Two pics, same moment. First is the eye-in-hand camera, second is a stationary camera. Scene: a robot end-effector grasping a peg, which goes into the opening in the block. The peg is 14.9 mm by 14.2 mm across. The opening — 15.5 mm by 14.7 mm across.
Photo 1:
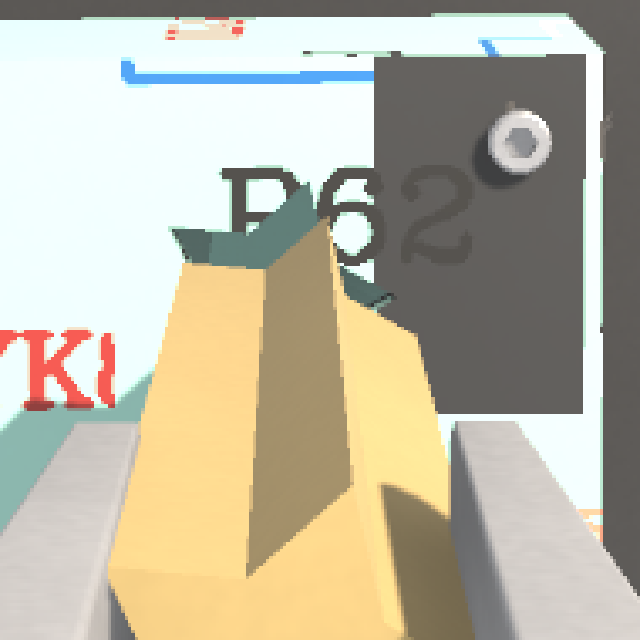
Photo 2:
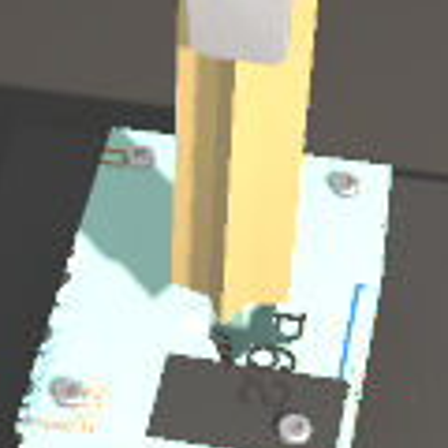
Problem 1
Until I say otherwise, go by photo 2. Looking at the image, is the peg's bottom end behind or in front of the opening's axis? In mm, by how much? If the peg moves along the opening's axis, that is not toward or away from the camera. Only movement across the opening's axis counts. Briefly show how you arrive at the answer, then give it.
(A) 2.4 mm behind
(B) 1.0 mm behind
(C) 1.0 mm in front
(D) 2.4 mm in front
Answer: Photo 2: tip at [233, 279], opening at [237, 321]
Photo 1: tip at [287, 336], opening at [271, 298]
Let g be the gap along the axis, d the offset away from photo 2's camera, and s the offset to the right in photo 2
s ≈ -0.5 mm
In photo 2 it looks 5.3 mm out along the axis: 0.63 g + 0.77 d = 5.3
In photo 1 it looks 1.1 mm across the axis (right is positive): -0.97 d - 0.23 s = 1.1
Solving: g = 9.7 mm, d = -1.0 mm
=> C
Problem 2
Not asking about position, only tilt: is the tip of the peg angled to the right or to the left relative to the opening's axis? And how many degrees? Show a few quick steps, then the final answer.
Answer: Tip at [233, 279]
30 mm back along its center line: [243, 110]
If it were straight, that would be at [233, 108]
The difference has a component of 10.1 px to the right
At about 8.76 px/mm, that's 10.1 / 8.76 = 1.2 mm
Its back end leans asin(1.2 / 30) = 2° that way, so its tip points to the left
=> left, 2°
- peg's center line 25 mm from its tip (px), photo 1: [286, 427]
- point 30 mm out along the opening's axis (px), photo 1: [266, 417]
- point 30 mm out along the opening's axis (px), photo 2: [238, 160]
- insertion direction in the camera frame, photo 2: [0.04, 0.67, 0.74]
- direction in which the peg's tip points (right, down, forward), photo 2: [0.01, 0.66, 0.75]
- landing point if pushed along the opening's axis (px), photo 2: [233, 327]
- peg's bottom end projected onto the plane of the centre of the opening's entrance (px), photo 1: [288, 303]
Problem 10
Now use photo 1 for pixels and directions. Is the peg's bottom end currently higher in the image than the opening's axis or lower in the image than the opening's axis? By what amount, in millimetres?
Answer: lower, 0.3 mm
